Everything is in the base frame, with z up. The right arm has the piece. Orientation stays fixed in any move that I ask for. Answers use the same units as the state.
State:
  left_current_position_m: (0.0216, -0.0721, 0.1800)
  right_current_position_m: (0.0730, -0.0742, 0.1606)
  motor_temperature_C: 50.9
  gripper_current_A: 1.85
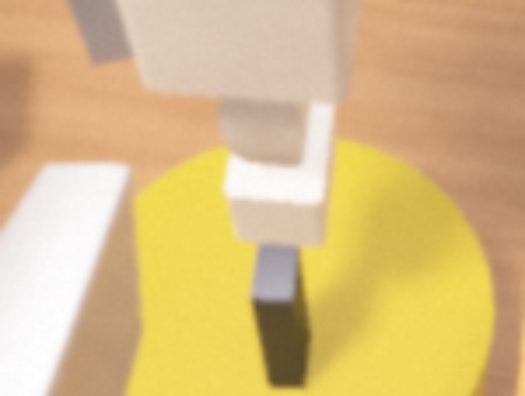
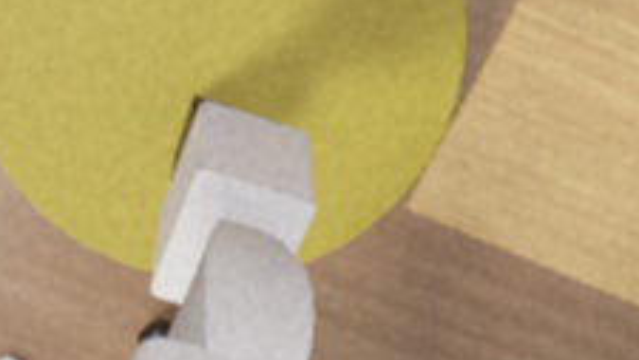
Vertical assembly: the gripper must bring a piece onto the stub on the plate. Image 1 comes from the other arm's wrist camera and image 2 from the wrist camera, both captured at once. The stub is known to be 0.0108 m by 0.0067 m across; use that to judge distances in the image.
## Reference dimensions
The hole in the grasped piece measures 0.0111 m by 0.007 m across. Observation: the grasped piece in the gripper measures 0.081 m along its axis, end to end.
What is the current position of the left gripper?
(0.0216, -0.0721, 0.1800)
